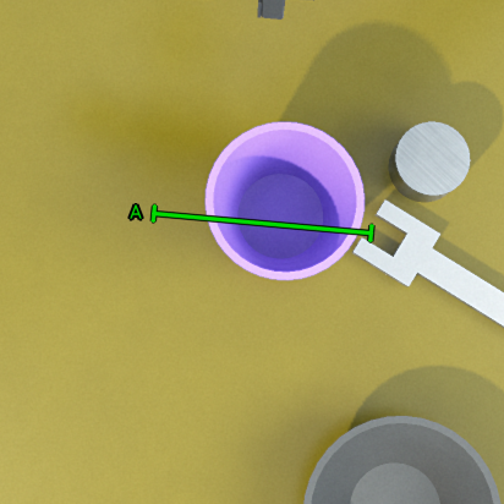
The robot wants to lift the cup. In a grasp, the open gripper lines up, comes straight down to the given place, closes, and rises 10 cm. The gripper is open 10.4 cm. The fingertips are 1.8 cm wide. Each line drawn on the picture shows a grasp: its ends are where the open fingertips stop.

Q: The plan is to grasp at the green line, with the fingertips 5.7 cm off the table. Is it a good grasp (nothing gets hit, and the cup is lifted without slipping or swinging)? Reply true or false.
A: true
